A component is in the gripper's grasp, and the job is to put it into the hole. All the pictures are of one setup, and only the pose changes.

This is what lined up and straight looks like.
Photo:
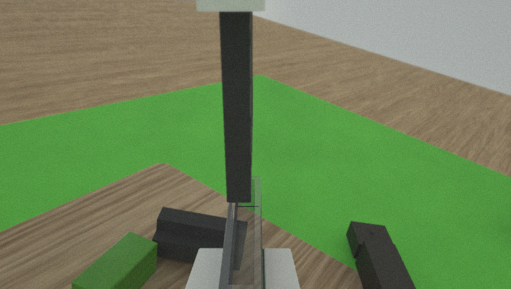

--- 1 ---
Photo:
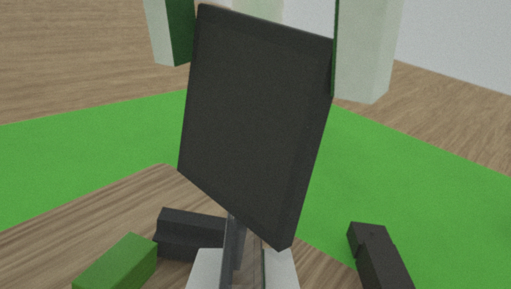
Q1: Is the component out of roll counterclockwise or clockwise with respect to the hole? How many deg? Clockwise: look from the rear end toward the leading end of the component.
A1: Counterclockwise, 43°

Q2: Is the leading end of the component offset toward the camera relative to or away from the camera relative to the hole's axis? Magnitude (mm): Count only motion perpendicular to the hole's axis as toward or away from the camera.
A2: Away, 4 mm

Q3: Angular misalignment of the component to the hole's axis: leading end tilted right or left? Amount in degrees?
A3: Left, 11°

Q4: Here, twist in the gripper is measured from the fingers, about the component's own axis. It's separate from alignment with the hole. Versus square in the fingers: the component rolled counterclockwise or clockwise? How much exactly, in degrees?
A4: Clockwise, 10°

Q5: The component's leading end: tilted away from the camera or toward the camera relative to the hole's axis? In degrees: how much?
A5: Toward, 3°

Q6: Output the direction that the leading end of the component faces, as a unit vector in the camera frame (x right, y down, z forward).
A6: [-0.19, 0.91, 0.37]

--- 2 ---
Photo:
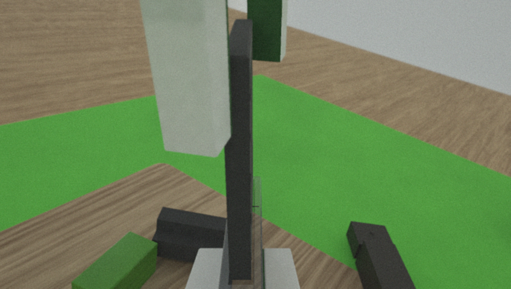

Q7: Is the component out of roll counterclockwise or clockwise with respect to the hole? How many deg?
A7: 0°

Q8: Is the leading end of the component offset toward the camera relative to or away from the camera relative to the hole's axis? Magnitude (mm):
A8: 0 mm

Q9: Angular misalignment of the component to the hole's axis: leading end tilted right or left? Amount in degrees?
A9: 0°

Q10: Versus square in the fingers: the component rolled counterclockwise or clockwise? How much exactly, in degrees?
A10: Counterclockwise, 14°

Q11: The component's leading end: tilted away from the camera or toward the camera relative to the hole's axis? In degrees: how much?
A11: 0°

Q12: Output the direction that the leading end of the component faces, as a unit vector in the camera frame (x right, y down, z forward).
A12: [0.00, 0.90, 0.43]

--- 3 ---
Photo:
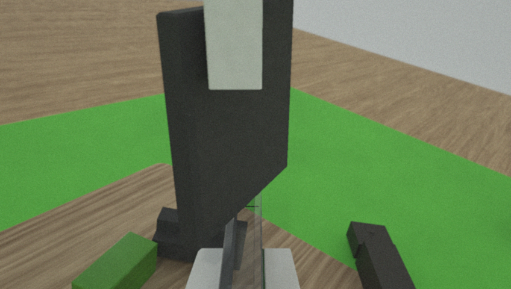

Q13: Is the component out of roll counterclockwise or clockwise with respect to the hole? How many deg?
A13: Clockwise, 30°

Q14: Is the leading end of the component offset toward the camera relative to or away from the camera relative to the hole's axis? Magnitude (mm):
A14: 0 mm

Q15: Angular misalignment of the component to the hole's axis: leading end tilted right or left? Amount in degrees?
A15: 0°

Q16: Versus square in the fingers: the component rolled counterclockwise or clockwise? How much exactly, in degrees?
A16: Clockwise, 30°

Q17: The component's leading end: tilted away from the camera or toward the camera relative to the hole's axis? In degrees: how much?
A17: 0°

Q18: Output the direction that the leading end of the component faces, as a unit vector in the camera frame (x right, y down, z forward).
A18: [0.00, 0.90, 0.43]

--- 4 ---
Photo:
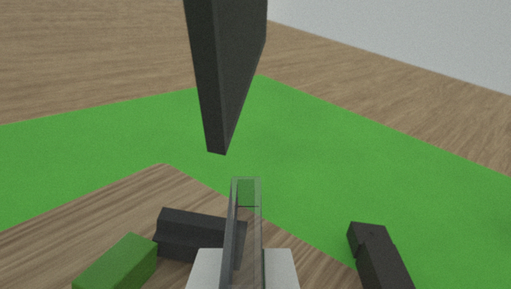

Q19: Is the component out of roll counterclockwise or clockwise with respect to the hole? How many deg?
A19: Clockwise, 14°

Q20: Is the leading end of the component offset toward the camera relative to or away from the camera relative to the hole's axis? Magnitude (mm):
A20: Away, 23 mm

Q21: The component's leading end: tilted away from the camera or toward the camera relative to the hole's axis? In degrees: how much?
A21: Away, 30°

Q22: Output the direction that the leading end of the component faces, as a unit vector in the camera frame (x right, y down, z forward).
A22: [-0.02, 0.57, 0.82]
